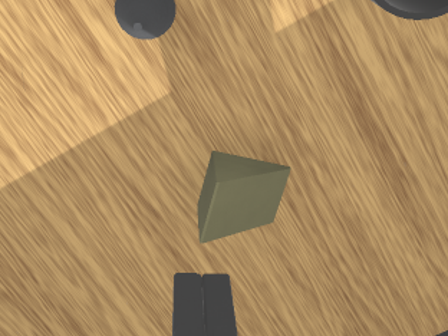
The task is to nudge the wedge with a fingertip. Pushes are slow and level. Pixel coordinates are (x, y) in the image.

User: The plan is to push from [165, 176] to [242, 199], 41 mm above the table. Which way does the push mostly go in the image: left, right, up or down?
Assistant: right

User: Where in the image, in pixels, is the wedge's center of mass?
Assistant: [233, 195]

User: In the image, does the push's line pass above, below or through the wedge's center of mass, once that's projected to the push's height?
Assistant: Above it

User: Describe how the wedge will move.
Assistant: It slides, and turns clockwise by about 20° (seen from above).
